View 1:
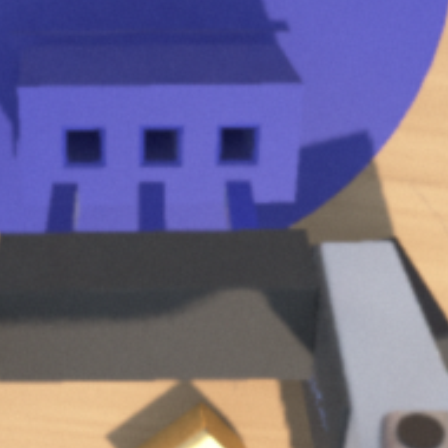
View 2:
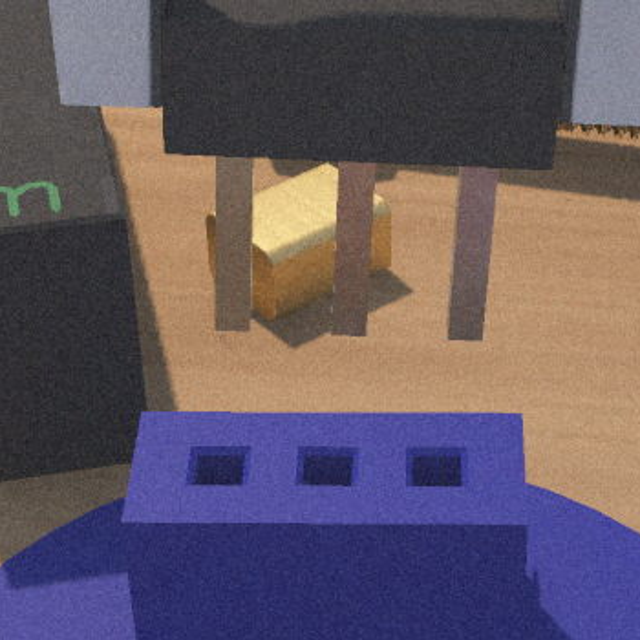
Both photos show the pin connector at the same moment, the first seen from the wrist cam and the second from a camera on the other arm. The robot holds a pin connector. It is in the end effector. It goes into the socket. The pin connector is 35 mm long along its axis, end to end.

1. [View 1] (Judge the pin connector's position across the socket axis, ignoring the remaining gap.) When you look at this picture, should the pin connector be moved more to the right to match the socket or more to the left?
right
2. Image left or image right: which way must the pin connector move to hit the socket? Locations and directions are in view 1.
Image right
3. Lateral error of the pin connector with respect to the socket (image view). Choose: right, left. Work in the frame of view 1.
Left
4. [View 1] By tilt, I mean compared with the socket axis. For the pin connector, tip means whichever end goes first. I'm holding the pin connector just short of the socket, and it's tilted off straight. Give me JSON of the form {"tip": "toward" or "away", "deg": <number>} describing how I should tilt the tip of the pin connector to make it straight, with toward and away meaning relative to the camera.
{"tip": "away", "deg": 4}
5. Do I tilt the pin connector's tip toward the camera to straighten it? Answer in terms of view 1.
No.
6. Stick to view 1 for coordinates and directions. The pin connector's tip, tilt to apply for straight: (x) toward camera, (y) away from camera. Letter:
y
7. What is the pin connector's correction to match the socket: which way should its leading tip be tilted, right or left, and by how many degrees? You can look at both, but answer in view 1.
Left, 4 degrees
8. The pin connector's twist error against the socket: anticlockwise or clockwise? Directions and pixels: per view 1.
The twist error is anticlockwise.
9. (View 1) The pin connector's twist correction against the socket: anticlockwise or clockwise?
The twist correction is clockwise.
